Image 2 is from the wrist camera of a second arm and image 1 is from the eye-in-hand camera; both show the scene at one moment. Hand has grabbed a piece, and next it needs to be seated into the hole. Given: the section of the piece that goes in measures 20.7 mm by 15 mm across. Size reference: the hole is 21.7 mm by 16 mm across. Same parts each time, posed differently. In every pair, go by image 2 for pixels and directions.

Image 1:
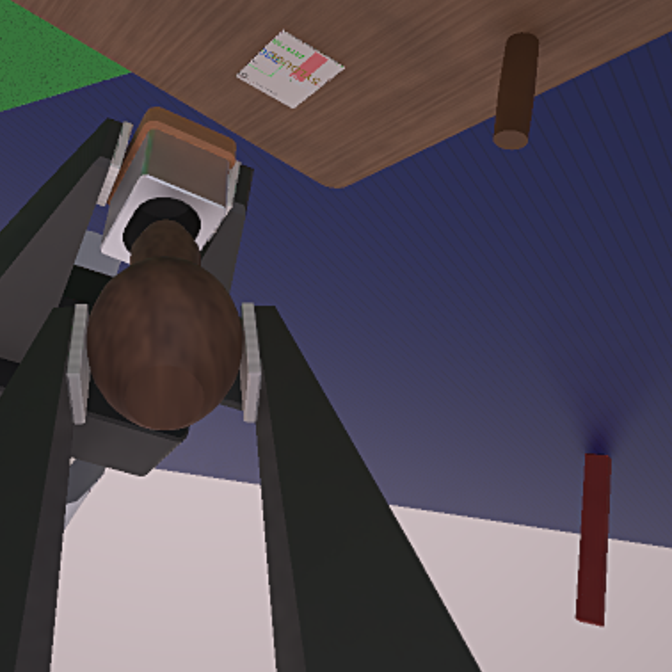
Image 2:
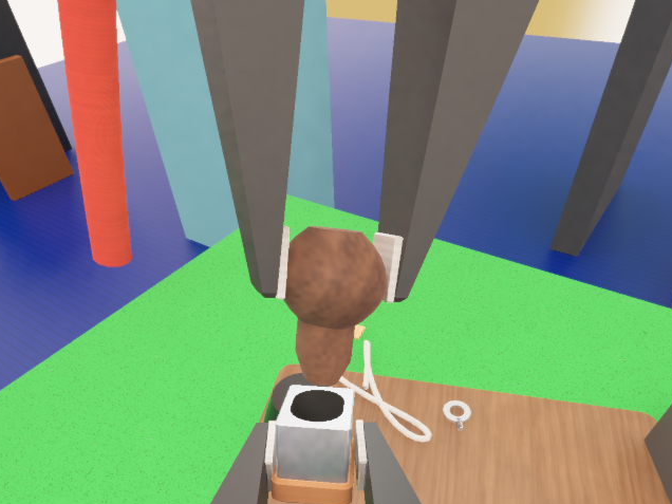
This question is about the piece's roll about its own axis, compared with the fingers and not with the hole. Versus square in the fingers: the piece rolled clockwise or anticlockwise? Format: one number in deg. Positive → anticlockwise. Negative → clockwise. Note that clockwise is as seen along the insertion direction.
0

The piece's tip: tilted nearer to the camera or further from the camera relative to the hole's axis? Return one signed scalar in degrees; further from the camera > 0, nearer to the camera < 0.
-4

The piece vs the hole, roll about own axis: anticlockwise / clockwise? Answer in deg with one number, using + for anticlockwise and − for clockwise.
+25

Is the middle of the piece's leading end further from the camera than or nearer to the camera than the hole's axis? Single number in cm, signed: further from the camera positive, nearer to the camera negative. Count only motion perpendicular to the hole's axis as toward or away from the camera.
+0.4
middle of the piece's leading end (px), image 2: (320, 377)
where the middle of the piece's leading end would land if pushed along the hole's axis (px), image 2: (319, 399)

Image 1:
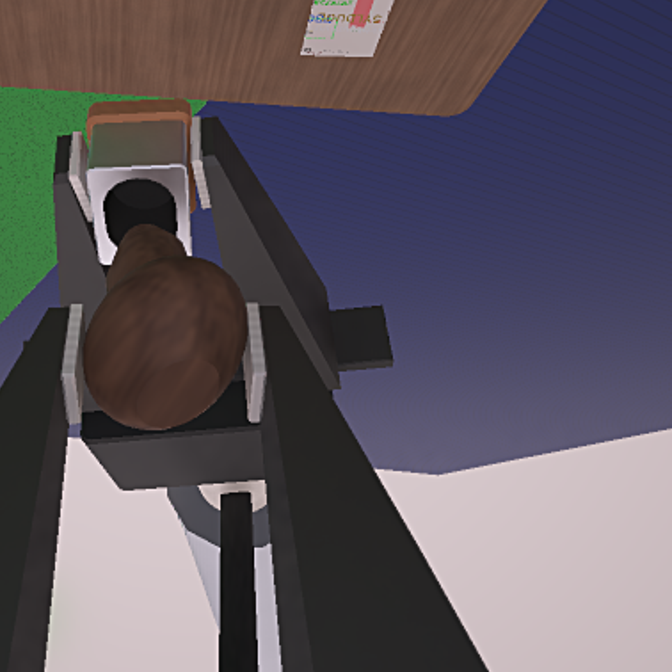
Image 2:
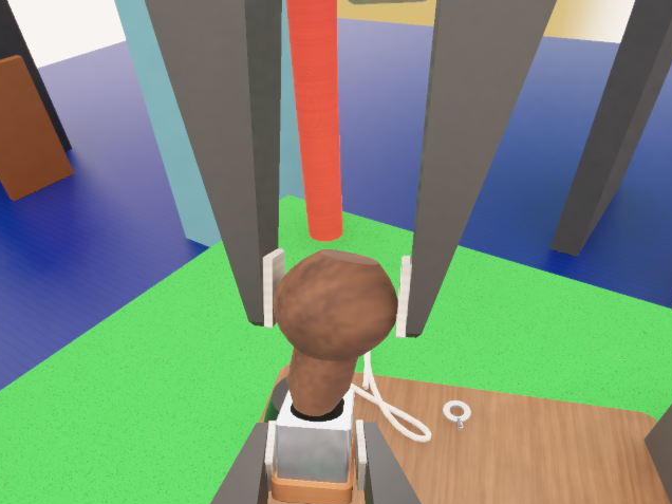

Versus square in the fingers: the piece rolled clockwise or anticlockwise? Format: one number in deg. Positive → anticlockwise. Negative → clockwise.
-27

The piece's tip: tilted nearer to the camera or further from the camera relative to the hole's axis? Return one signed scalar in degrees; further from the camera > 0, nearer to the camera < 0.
0

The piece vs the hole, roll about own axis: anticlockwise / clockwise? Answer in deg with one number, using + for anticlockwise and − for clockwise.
-31

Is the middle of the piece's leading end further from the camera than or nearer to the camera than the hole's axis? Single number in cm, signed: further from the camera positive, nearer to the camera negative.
-0.6
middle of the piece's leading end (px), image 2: (313, 406)
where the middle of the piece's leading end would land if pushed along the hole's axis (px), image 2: (313, 414)

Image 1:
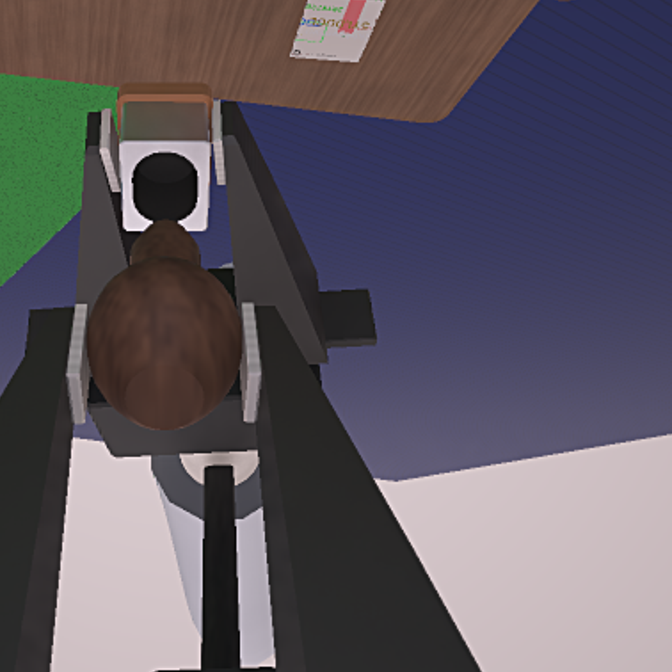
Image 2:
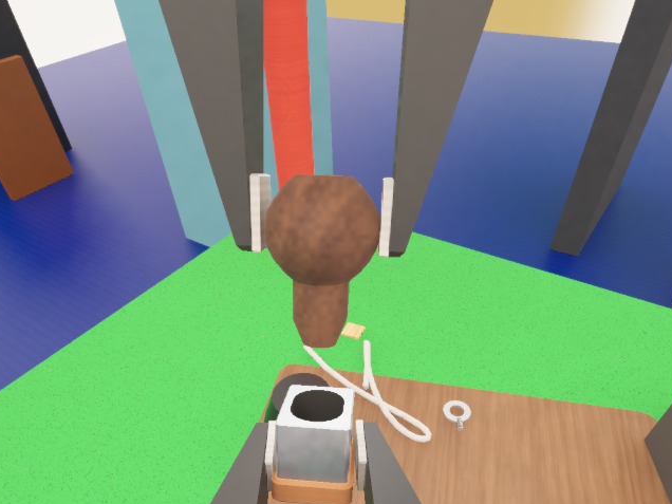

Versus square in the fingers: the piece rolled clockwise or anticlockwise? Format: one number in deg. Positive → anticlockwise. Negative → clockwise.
0

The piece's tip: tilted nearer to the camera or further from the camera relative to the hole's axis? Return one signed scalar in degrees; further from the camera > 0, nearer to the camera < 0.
0

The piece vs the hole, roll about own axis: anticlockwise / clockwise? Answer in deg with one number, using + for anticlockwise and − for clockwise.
0

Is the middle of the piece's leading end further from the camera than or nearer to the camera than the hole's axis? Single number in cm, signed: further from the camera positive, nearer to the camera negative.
0.0
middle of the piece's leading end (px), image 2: (320, 340)
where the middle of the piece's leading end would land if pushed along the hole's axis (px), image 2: (318, 404)

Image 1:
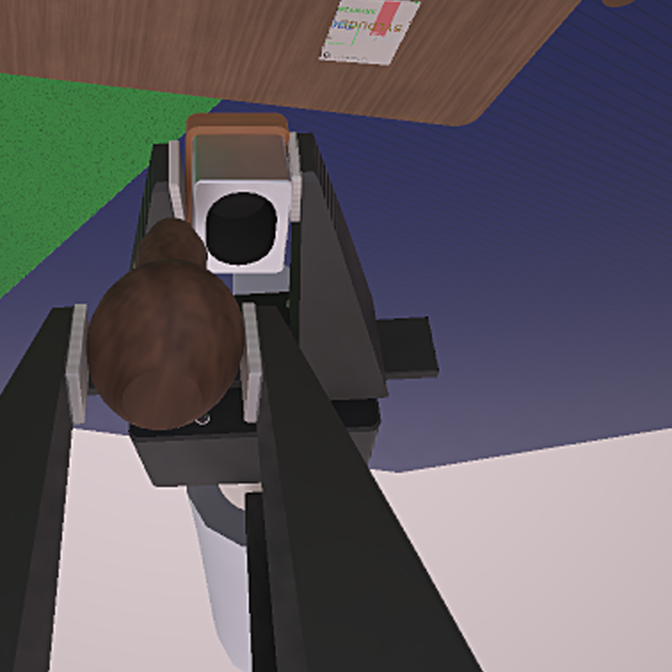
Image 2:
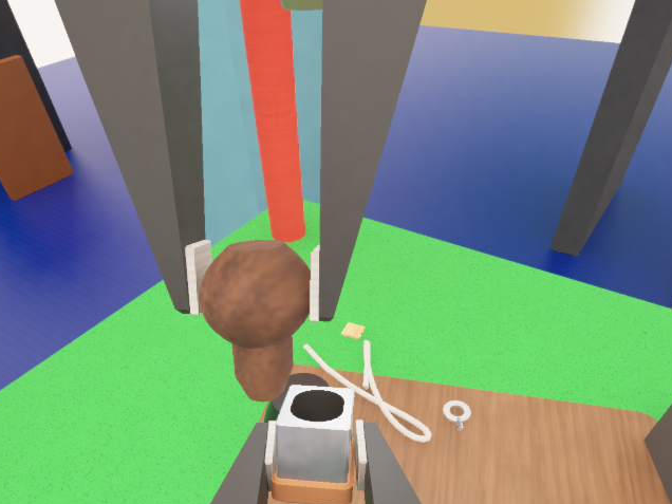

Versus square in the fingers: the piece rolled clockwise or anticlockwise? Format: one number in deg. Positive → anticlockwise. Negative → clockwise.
-12

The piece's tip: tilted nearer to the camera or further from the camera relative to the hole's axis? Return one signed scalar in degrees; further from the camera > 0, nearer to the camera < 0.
+1

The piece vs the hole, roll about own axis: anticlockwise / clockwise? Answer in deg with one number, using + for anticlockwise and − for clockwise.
-12

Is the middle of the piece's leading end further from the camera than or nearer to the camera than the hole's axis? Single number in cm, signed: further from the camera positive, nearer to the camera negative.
+0.2
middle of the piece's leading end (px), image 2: (266, 391)
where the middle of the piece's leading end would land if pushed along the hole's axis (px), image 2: (266, 401)
